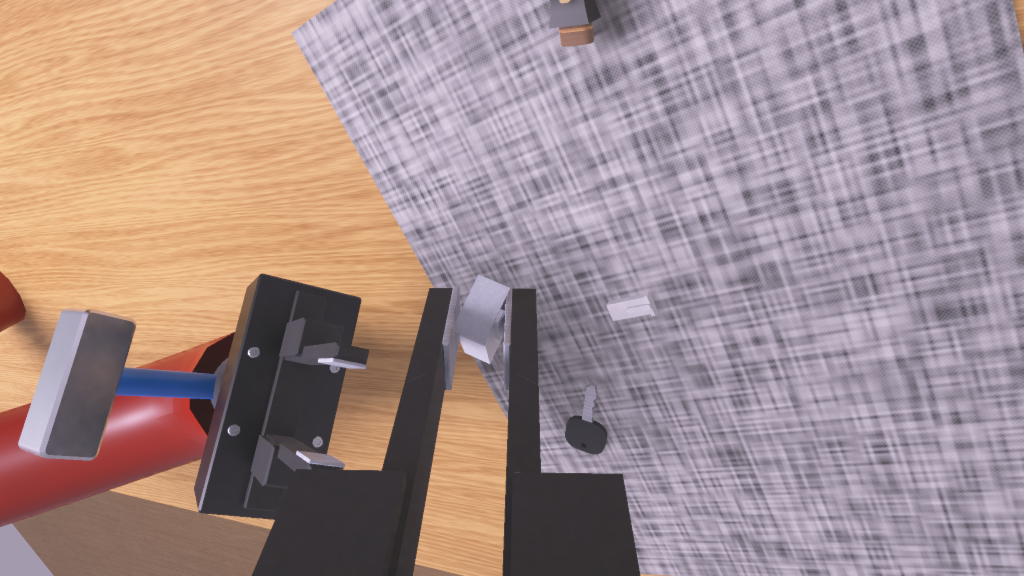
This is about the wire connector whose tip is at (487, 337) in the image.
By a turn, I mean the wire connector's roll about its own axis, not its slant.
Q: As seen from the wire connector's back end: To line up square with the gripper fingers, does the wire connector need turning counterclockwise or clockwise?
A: counterclockwise
